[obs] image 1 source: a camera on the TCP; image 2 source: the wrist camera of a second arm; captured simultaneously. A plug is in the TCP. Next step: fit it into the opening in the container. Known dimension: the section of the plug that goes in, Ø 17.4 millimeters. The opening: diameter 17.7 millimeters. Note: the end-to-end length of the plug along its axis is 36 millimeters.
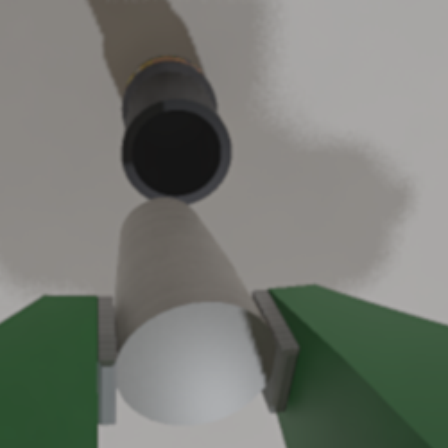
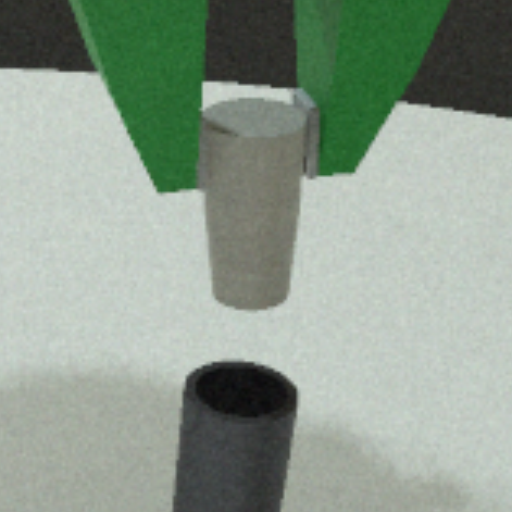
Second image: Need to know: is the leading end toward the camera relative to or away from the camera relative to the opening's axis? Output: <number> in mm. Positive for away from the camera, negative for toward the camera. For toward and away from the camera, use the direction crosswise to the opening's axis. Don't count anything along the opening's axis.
+11
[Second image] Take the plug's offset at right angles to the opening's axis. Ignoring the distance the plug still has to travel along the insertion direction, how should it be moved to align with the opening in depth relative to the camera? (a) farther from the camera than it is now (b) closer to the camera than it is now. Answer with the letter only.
b
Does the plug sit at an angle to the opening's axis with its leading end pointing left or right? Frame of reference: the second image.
right
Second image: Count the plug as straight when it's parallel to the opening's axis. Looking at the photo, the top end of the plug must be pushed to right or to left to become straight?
right
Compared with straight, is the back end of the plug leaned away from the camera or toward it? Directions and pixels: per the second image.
Toward the camera
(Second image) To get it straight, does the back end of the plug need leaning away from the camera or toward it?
Away from the camera
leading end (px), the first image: (161, 237)
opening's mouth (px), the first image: (176, 154)
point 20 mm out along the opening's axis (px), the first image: (182, 189)
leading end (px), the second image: (250, 291)
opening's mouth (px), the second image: (241, 390)
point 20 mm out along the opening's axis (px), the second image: (253, 299)
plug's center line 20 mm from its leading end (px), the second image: (252, 197)
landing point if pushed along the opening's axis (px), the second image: (241, 361)
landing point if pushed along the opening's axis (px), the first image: (160, 202)
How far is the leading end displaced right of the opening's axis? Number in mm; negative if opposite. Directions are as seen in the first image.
-4
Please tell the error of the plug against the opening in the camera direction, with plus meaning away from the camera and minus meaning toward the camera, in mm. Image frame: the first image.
+10 mm
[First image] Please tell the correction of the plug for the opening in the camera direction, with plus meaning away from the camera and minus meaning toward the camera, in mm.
-10 mm
